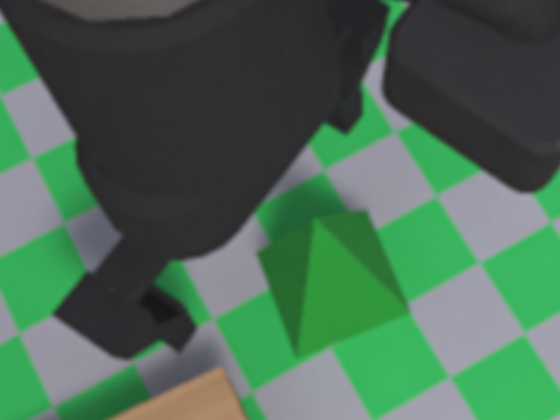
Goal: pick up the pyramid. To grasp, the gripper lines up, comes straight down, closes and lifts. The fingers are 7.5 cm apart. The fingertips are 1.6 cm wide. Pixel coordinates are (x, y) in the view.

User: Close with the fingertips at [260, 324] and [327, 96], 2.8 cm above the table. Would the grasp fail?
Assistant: Yes
